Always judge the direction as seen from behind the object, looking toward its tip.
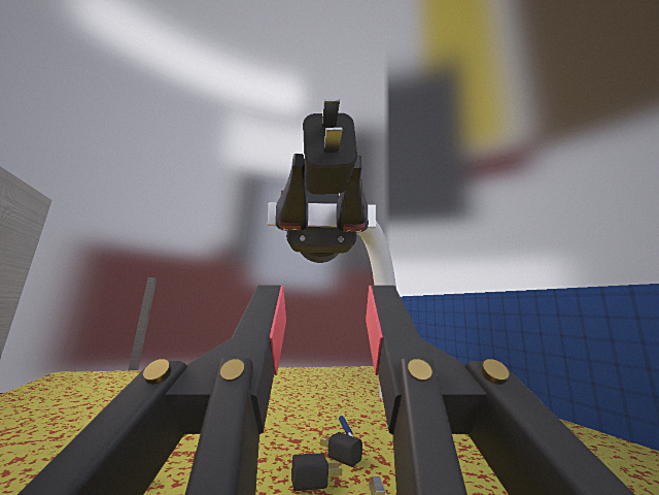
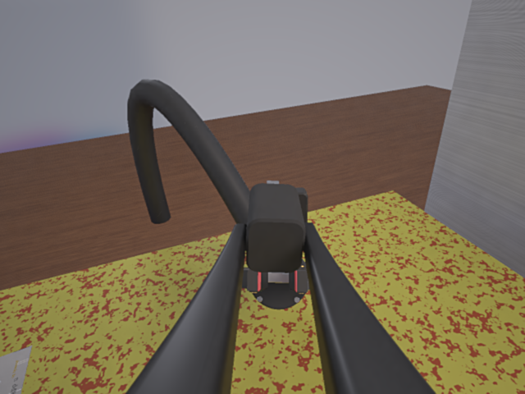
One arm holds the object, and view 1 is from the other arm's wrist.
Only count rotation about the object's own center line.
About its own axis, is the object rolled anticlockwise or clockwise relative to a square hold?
Clockwise
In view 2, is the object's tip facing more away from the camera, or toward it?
Away
